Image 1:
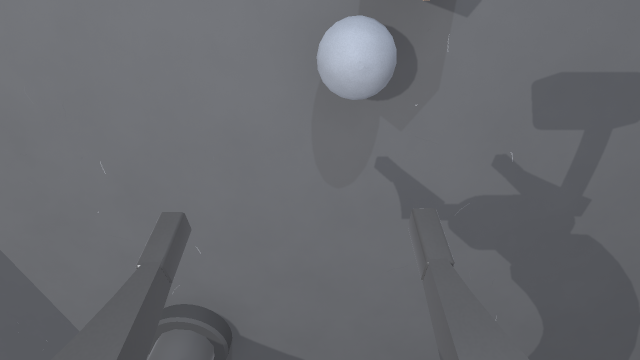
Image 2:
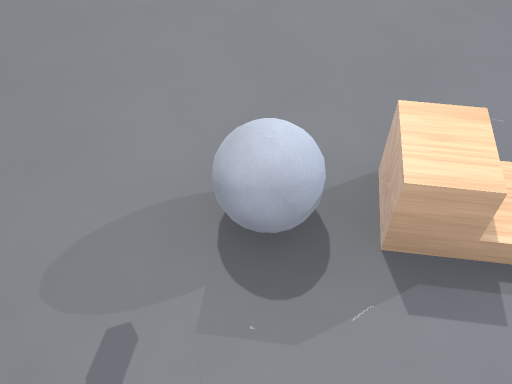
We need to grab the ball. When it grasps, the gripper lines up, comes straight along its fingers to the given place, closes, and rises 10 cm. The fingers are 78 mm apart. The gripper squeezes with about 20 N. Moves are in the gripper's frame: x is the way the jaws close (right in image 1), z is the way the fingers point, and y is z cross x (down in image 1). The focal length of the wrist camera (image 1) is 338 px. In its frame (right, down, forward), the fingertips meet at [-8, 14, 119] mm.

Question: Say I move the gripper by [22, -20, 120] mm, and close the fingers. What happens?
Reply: It slips out as the fingers close.
